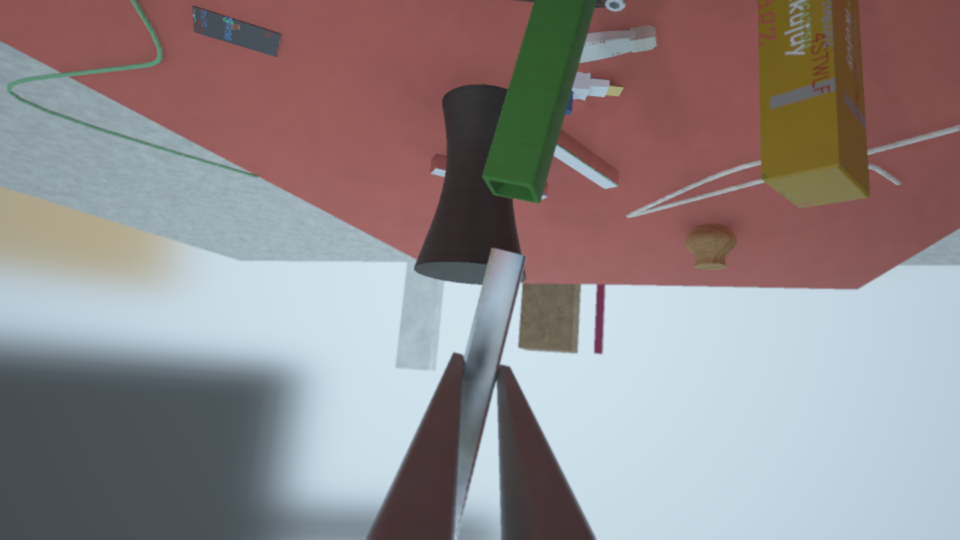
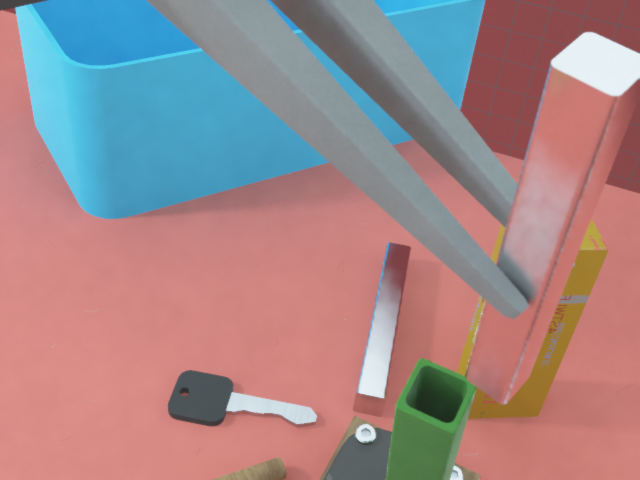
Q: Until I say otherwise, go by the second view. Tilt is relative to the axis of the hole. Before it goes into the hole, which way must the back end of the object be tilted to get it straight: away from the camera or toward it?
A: The back end must be tilted 2° toward the camera.
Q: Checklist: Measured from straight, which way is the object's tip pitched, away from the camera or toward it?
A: The tip is pitched 2° toward the camera.
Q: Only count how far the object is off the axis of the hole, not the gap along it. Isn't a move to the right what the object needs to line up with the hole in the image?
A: No
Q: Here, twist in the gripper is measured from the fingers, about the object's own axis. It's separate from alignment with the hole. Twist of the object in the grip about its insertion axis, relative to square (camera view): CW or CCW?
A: CCW
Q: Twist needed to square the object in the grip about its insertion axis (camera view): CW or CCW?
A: CW
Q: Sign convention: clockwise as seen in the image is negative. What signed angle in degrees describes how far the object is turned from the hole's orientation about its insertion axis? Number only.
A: -15
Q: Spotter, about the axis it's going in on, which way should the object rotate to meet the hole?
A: Counterclockwise
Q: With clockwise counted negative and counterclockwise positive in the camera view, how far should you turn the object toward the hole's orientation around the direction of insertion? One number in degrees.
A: +15°
